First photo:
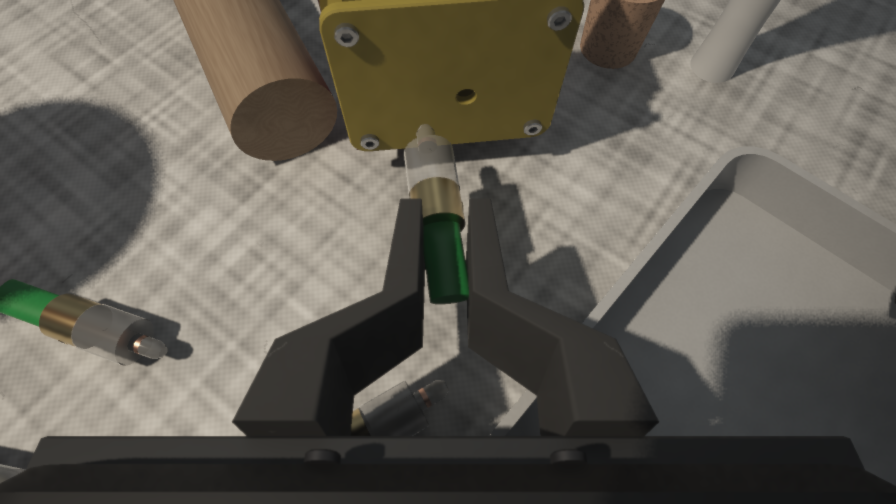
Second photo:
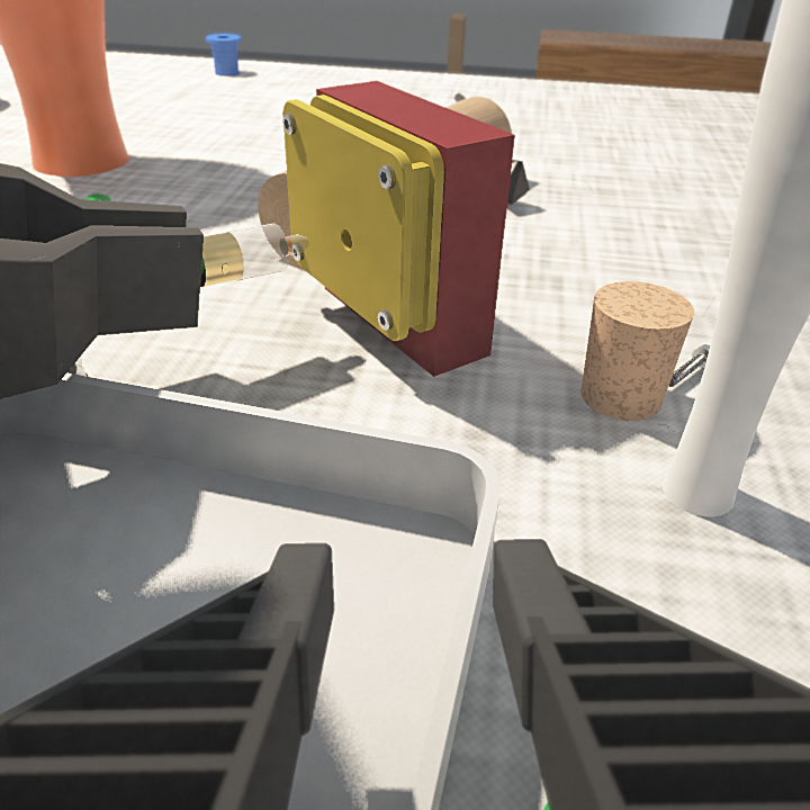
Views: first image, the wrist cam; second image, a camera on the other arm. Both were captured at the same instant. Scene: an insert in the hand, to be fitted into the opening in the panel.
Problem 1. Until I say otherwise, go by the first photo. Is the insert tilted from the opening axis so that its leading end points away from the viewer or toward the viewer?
Away

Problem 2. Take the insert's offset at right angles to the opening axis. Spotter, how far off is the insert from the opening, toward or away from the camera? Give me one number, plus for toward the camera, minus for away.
-3 mm

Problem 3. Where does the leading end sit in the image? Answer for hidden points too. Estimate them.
(424, 127)

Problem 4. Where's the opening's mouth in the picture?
(466, 96)

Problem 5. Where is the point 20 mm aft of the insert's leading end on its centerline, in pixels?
(434, 191)

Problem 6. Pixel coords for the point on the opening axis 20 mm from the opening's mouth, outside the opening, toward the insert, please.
(476, 161)

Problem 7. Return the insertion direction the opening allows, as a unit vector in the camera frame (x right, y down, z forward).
[-0.11, -0.90, 0.42]

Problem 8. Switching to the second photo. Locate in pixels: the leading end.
(306, 242)

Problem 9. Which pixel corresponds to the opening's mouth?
(346, 239)

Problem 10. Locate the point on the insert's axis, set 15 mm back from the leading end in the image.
(253, 252)

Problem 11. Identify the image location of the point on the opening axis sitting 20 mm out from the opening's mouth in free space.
(274, 257)

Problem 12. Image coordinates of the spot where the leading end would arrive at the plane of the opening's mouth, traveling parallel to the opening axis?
(324, 237)

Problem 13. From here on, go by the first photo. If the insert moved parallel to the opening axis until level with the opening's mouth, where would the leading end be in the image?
(422, 110)
